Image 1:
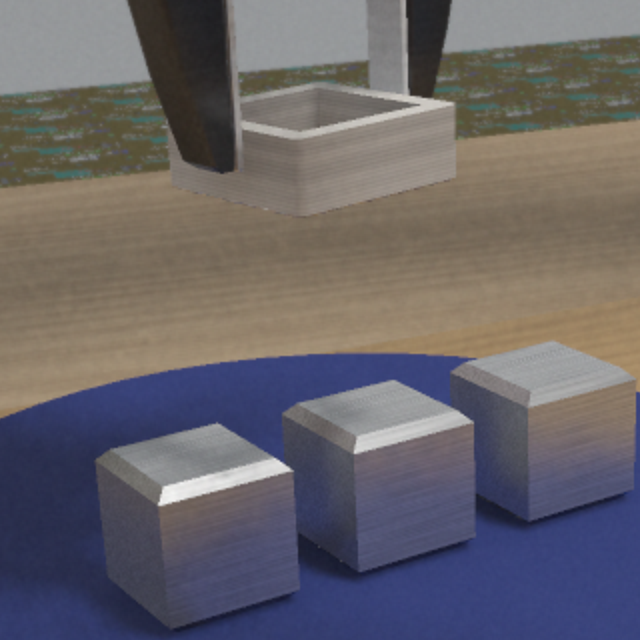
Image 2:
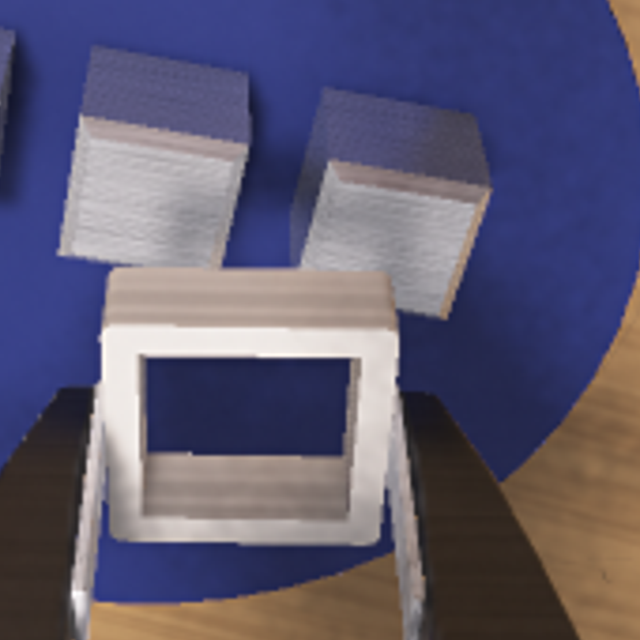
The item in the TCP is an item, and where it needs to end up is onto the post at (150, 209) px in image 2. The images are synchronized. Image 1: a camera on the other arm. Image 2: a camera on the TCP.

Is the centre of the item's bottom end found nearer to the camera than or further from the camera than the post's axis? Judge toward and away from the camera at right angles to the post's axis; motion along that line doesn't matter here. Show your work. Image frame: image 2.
Image 2: leading end at [247, 378], post at [150, 209]
Image 1: leading end at [313, 182], post at [376, 406]
Let g be the gap along the axis, d the offset away from image 2's camera, and s the offset to the right in image 2
s ≈ 13.5 mm
In image 2 it looks 18.8 mm out along the axis: 0.54 g + 0.84 d - 0.05 s = 18.8
In image 1 it looks 34.8 mm out along the axis: 0.94 g + 0.26 d - 0.22 s = 34.8
Solving: g = 41.1 mm, d = -3.2 mm
=> nearer
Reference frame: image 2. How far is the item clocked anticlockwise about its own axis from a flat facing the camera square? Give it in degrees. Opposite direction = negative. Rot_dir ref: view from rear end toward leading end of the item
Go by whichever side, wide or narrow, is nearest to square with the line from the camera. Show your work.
Across its leading end, its midline runs from [112, 376] to [382, 381]
Square to the camera, that would run from [112, 378] to [382, 378]
So it's rolled about 1° clockwise
=> -1
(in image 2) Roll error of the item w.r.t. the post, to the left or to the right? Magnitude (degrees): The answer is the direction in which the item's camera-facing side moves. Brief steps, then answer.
Across its leading end, its midline runs from [112, 376] to [382, 381]
Matched to the post, that would run from [113, 357] to [378, 399]
So it's rolled about 10° to the left
=> 10 degrees left
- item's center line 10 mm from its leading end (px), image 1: [309, 117]
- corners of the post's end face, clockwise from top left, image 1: [296, 403], [393, 379], [457, 410], [357, 436]
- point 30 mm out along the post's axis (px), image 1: [369, 232]
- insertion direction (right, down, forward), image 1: [0.04, 0.91, 0.42]
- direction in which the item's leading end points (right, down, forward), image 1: [0.04, 0.91, 0.42]
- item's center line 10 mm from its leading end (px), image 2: [247, 433]
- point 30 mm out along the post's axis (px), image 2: [138, 337]
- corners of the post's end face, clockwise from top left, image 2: [91, 137], [232, 162], [206, 276], [72, 254]
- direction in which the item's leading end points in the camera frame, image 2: [0.01, -0.61, 0.80]
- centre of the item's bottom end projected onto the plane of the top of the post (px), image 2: [247, 195]
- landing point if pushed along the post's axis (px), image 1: [326, 432]
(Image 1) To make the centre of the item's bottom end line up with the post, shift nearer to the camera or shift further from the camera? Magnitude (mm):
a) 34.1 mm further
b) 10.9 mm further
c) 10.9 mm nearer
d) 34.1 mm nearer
b
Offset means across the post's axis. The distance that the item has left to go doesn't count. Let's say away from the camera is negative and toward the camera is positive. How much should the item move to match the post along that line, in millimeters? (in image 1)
-10.9 mm
